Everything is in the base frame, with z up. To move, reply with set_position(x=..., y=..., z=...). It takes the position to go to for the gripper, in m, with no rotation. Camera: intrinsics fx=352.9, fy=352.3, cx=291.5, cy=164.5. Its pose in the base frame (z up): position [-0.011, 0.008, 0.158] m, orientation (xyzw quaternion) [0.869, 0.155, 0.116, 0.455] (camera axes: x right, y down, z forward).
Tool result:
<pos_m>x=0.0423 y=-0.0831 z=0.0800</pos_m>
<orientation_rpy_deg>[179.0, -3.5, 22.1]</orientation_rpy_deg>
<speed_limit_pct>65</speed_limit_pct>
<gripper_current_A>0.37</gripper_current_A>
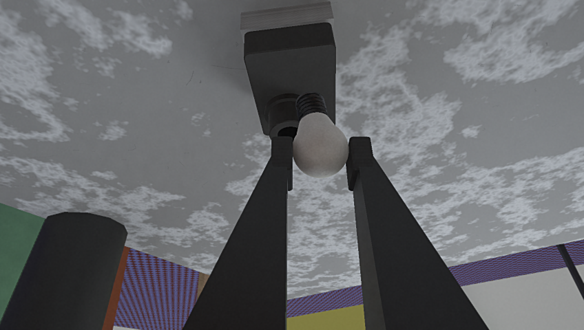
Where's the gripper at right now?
x=0.0423 y=-0.0831 z=0.0800
